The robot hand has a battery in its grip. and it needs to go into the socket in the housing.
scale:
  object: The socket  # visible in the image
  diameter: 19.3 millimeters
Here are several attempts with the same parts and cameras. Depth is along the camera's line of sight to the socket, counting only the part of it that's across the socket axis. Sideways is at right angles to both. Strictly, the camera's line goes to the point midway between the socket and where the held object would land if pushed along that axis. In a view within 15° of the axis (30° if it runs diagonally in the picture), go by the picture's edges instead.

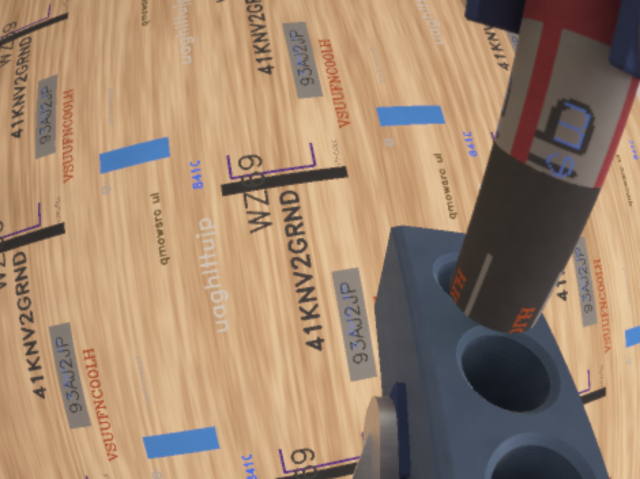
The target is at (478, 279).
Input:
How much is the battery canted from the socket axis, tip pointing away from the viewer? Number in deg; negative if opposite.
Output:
0.4
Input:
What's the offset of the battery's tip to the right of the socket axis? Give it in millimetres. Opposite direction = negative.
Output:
5
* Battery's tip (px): (494, 299)
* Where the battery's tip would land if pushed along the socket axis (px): (479, 331)
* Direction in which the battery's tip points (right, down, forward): [-0.06, 0.70, 0.71]

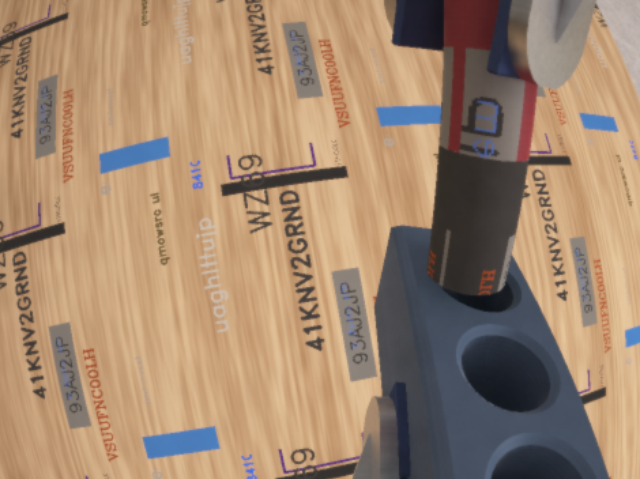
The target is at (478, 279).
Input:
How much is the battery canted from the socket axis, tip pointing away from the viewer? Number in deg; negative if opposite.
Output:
-4.3
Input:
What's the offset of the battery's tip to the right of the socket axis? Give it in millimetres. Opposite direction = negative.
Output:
-3
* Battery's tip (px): (465, 275)
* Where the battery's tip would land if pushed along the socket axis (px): (463, 281)
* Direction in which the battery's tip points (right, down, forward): [0.04, 0.80, 0.60]

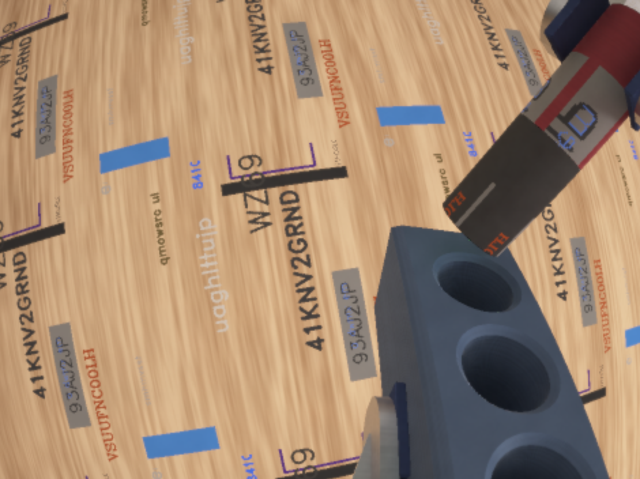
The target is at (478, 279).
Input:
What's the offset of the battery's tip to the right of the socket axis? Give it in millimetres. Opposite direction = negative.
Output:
-6
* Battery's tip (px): (470, 229)
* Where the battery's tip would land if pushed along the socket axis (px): (461, 256)
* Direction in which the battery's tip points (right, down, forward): [-0.50, 0.61, 0.62]

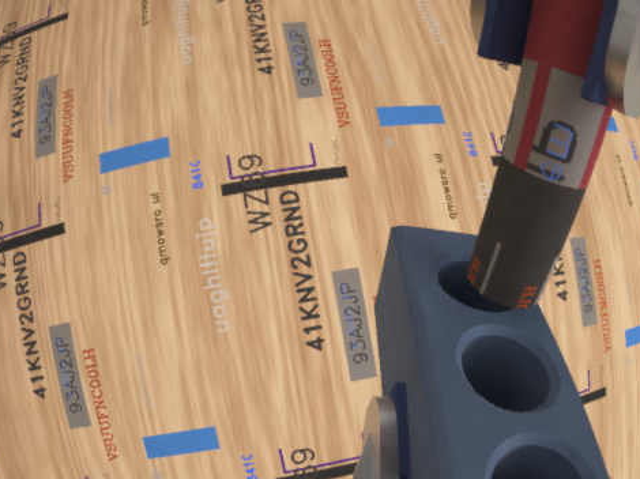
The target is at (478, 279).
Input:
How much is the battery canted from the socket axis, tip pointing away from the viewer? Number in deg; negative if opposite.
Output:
-0.2
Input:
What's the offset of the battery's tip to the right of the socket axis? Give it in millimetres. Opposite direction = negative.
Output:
6
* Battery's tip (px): (503, 283)
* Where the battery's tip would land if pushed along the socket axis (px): (500, 291)
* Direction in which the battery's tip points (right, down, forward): [-0.04, 0.72, 0.69]

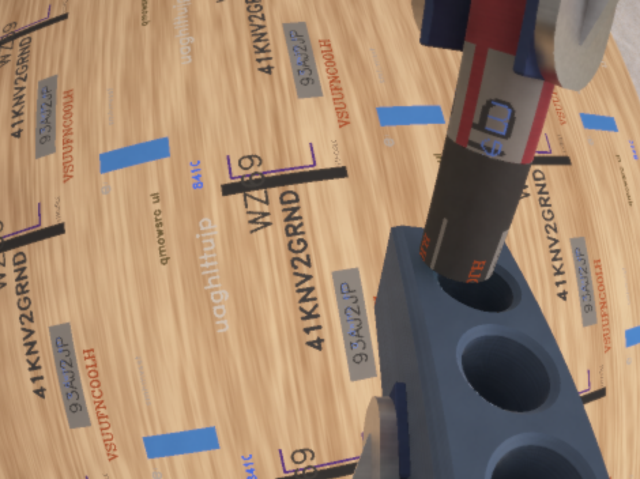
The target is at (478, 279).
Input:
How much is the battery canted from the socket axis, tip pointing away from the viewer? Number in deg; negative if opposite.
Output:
0.0
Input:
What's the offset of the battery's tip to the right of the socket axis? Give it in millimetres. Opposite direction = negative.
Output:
-7
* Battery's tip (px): (456, 259)
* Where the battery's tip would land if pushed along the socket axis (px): (453, 267)
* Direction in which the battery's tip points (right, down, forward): [-0.06, 0.71, 0.70]

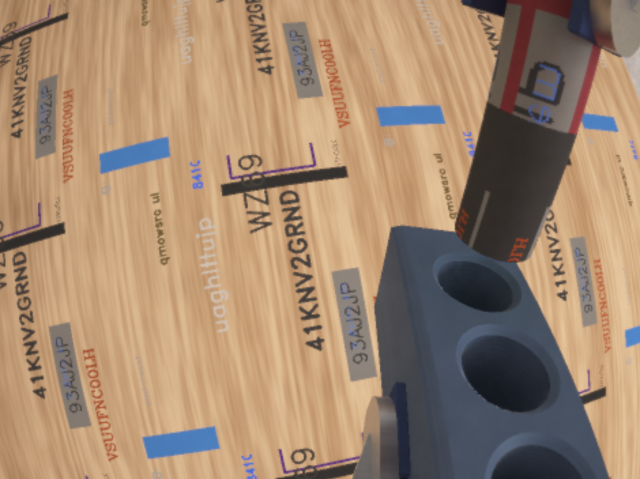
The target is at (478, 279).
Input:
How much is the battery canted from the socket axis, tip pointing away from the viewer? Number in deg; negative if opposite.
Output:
0.0
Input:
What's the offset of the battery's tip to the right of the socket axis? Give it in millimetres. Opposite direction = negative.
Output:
0
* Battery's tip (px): (493, 239)
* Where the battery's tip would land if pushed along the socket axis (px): (478, 279)
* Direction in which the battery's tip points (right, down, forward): [-0.06, 0.71, 0.70]

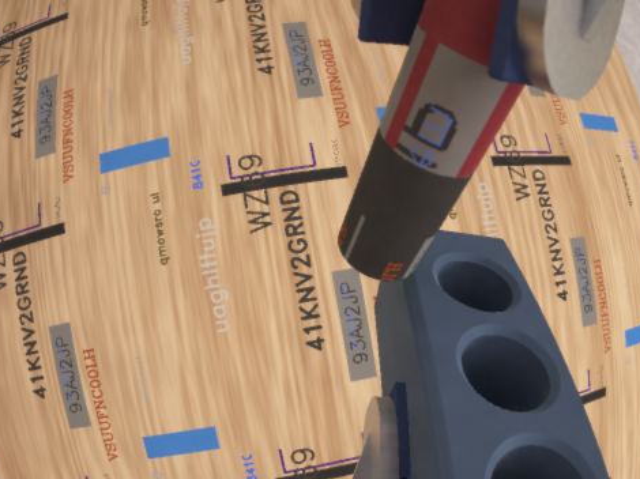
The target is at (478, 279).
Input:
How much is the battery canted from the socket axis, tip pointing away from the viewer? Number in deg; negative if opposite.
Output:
10.5
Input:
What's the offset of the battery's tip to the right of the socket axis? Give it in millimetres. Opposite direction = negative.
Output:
-24
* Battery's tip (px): (377, 248)
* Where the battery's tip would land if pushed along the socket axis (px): (374, 264)
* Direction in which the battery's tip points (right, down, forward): [-0.20, 0.50, 0.84]
